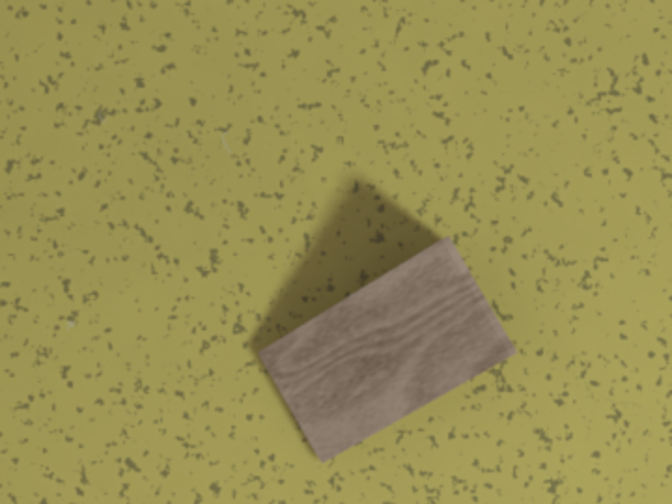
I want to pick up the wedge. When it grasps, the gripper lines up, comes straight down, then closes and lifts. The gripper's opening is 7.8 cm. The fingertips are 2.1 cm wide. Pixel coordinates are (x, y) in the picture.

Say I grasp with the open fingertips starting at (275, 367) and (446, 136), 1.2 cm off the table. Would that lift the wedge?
No.
